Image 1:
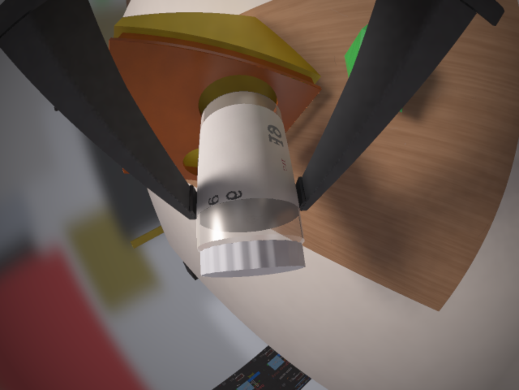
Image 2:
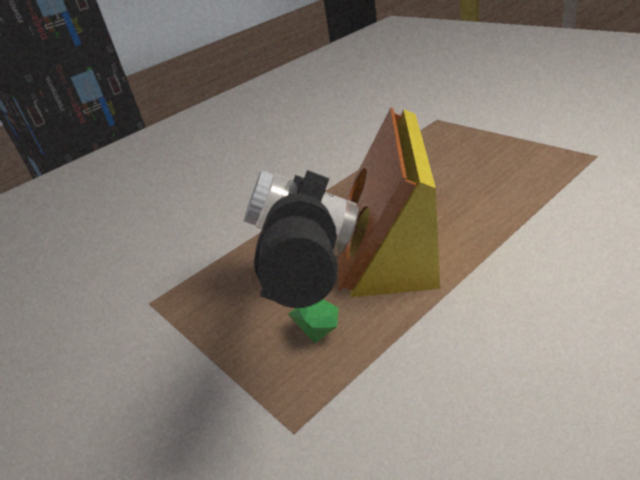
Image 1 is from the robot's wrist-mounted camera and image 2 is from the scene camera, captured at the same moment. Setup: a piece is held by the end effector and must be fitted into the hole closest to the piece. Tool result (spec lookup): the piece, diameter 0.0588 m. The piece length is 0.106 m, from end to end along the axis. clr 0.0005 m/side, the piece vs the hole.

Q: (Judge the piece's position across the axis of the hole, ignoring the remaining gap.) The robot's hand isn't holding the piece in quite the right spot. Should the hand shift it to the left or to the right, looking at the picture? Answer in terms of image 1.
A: It should shift it to the left.
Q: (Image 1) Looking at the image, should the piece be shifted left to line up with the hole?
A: Yes
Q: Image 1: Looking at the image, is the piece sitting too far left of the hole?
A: No
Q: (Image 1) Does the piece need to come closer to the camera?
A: Yes.
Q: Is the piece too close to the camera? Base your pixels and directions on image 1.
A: No.
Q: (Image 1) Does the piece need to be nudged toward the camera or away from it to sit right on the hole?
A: Toward it
